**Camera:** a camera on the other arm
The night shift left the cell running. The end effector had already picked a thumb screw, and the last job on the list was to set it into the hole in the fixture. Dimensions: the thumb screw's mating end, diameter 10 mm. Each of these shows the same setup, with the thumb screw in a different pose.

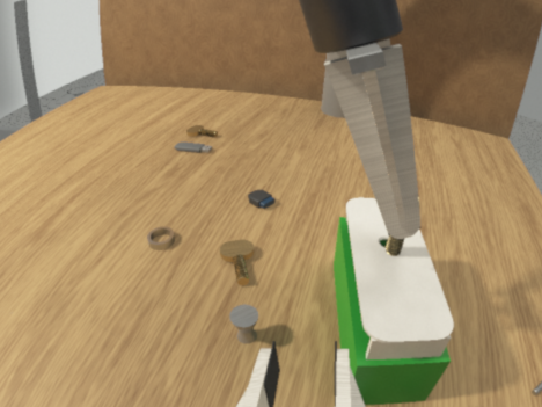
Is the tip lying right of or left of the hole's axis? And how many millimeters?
Right, 4.6 mm

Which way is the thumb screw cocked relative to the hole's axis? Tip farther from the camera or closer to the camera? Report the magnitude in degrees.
Farther, 4°

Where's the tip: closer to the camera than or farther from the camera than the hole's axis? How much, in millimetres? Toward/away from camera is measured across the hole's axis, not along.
Closer, 8.1 mm

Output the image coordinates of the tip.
(393, 251)

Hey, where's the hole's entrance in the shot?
(387, 242)

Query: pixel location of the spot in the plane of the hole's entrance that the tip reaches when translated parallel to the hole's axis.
(393, 251)

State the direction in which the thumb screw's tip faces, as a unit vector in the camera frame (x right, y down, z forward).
[-0.12, 0.74, 0.66]

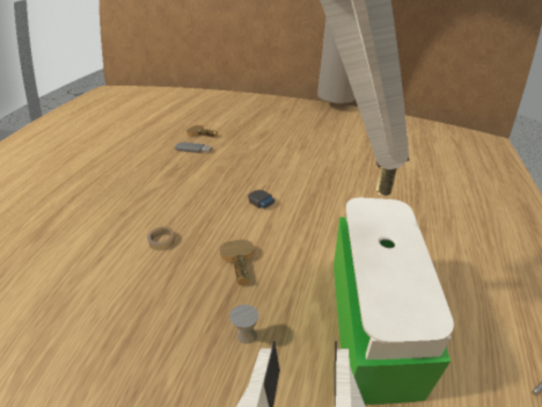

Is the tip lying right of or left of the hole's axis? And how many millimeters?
Left, 9.5 mm

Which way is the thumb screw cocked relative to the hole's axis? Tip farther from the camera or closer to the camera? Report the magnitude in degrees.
Farther, 4°

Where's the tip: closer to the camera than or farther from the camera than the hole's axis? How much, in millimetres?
Farther, 14.2 mm

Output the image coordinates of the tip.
(383, 191)

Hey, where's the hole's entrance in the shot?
(387, 242)

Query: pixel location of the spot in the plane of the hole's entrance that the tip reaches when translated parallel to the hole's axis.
(376, 226)

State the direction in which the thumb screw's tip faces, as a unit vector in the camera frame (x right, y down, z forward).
[-0.12, 0.74, 0.66]
